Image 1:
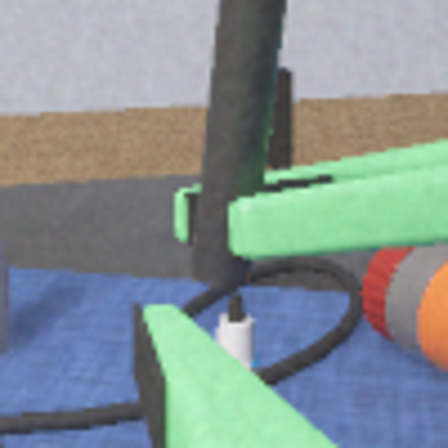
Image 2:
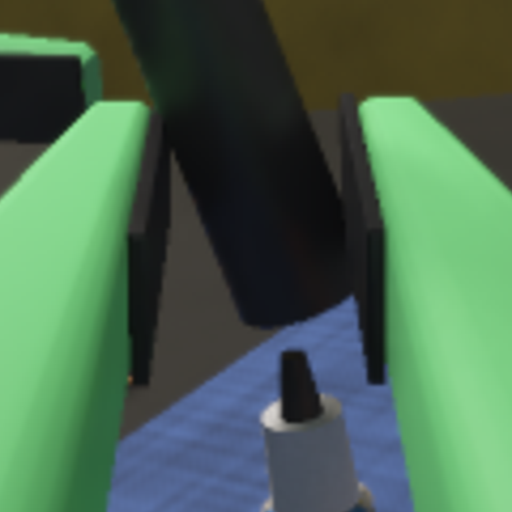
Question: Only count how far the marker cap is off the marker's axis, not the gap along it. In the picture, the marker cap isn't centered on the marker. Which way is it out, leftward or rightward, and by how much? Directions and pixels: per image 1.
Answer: Leftward, 3.0 mm
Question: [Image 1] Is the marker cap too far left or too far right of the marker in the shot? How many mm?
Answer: Left, 3.0 mm
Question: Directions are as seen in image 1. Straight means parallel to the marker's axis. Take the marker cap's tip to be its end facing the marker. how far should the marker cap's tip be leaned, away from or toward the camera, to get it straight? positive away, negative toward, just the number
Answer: -11°
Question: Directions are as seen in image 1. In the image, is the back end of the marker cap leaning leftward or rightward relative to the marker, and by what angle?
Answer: Rightward, 6°
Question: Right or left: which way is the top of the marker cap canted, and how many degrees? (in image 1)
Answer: Right, 6 degrees
